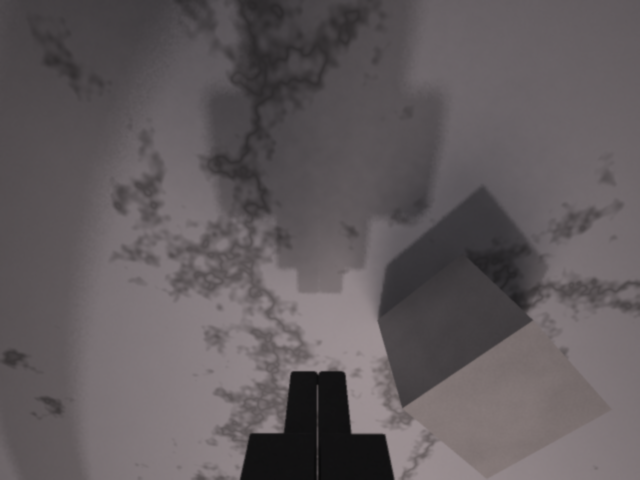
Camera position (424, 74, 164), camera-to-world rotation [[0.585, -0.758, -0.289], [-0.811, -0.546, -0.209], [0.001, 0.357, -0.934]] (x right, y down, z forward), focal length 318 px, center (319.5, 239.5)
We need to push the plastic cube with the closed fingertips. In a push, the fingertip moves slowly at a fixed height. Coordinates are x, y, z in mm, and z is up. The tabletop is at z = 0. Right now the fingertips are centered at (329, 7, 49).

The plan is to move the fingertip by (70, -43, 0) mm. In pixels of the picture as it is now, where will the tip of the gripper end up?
(492, 328)

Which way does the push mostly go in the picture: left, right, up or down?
right

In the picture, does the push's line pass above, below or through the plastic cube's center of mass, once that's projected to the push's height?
Above it

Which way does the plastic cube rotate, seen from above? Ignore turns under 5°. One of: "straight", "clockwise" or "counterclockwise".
clockwise
